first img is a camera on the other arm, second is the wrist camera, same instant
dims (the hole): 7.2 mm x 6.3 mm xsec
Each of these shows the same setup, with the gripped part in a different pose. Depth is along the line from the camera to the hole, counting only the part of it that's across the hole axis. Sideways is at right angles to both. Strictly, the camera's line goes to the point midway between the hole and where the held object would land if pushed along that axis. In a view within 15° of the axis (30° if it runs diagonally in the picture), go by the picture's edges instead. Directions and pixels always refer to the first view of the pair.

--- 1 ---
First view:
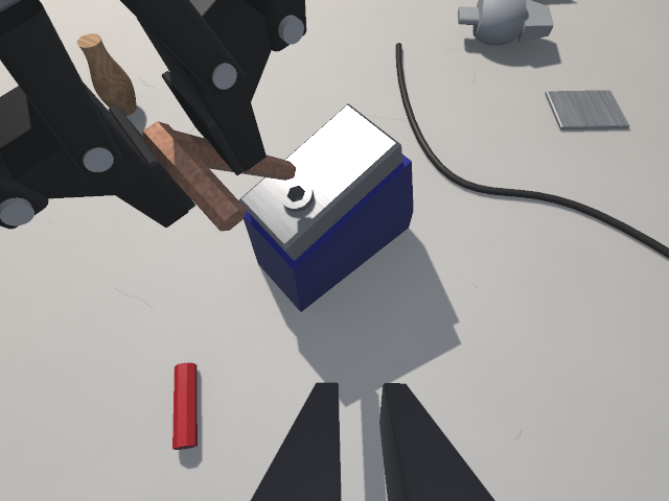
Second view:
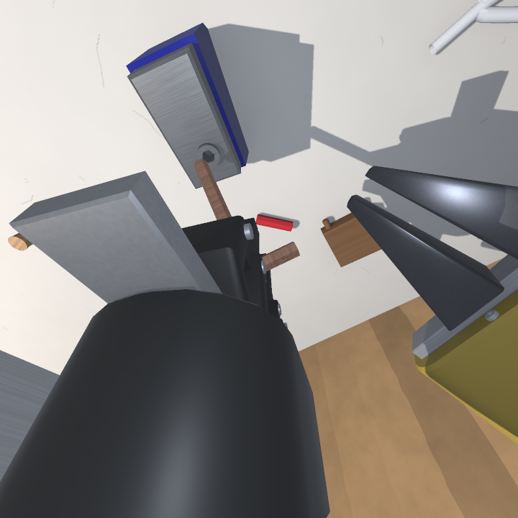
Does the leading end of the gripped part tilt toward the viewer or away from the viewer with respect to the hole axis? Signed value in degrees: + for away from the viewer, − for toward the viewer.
19
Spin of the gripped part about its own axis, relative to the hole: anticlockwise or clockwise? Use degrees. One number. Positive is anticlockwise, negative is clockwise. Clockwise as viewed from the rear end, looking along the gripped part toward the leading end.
-3
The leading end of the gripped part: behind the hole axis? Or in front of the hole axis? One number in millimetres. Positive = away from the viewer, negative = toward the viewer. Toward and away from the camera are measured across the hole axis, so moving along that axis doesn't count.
3
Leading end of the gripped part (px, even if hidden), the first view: (288, 170)
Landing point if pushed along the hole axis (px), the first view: (296, 185)
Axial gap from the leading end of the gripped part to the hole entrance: 10 mm

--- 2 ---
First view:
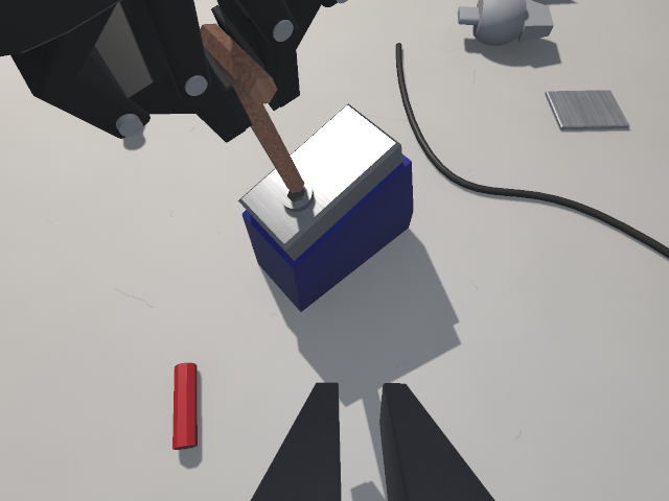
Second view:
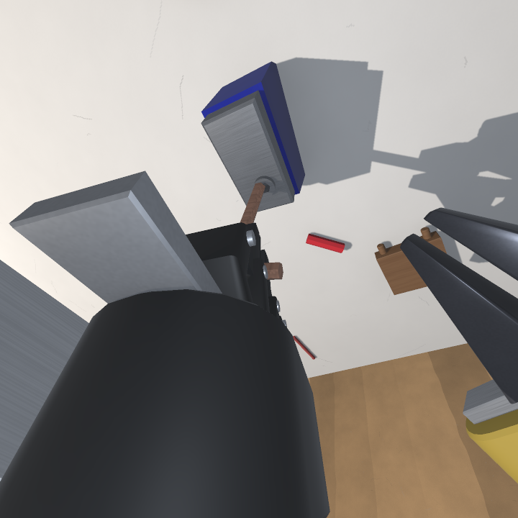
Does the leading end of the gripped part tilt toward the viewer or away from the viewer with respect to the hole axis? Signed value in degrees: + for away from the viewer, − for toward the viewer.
-4
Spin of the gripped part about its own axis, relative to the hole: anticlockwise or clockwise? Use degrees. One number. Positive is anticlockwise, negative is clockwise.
-5
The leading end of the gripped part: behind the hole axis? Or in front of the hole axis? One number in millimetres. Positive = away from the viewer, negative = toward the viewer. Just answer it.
2
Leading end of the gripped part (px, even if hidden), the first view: (296, 186)
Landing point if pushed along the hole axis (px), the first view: (296, 187)
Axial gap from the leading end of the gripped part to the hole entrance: 1 mm

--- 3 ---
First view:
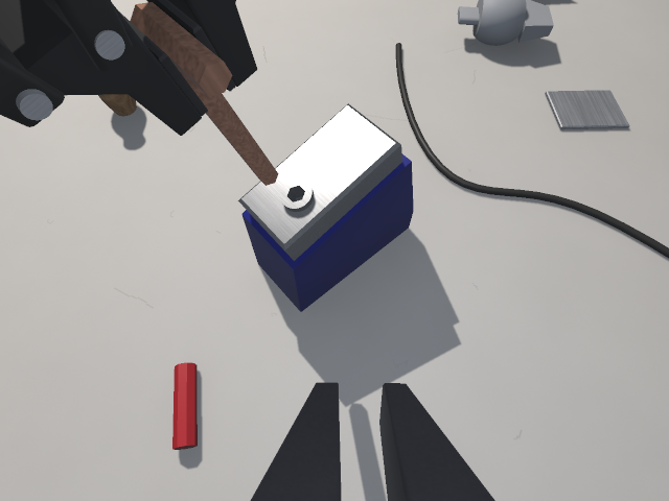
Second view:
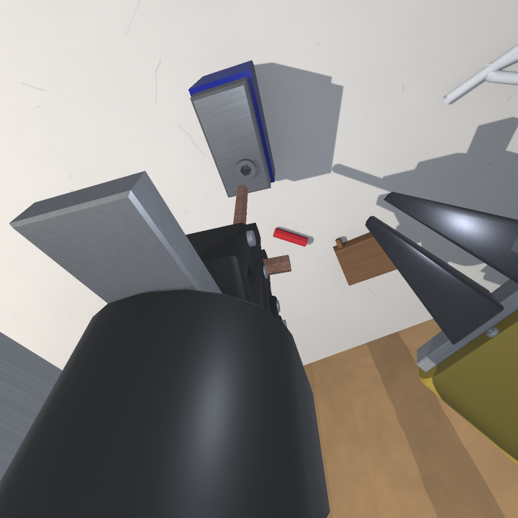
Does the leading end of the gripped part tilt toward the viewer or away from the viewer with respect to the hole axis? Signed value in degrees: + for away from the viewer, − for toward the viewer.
0
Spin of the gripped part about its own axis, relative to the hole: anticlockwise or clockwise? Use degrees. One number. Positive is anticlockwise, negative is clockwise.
1
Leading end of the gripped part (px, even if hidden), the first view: (269, 177)
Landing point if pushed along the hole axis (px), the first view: (282, 197)
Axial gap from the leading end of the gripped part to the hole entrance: 15 mm

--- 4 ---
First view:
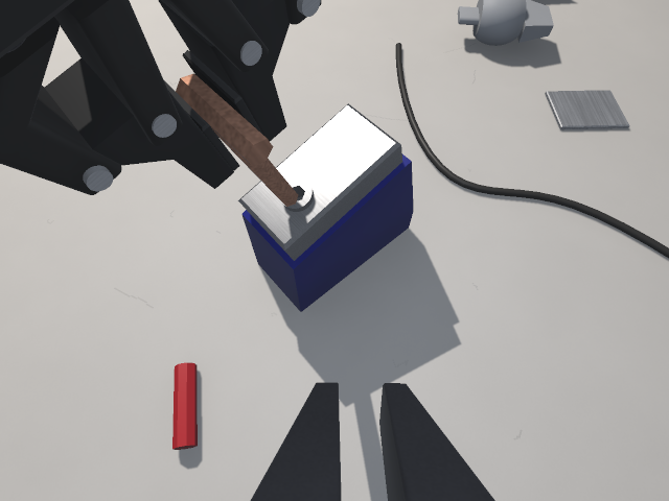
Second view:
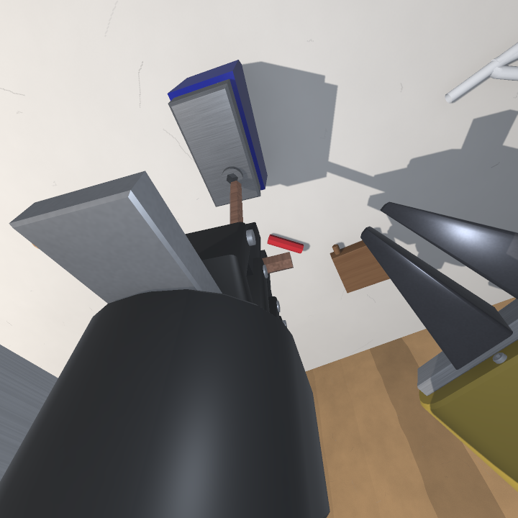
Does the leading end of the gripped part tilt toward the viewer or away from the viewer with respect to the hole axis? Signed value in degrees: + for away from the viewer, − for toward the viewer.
4
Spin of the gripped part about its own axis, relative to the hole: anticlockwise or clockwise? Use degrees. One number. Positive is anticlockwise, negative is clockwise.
1
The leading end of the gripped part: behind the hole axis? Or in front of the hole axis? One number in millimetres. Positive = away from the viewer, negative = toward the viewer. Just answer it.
-2
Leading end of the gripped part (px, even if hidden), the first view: (289, 198)
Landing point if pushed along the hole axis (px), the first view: (291, 201)
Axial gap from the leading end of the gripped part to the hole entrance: 2 mm
